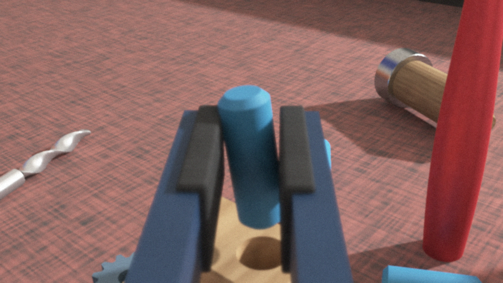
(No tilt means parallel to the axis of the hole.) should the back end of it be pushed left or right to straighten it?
right
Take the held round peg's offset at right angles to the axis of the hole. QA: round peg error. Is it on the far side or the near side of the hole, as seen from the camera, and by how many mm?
Far side, 4.7 mm
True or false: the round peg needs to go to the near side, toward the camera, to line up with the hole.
True
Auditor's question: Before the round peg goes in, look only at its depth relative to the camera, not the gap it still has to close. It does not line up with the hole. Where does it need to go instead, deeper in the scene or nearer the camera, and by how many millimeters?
Nearer the camera, 4.7 mm
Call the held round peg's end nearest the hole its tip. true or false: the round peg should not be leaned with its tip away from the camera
false
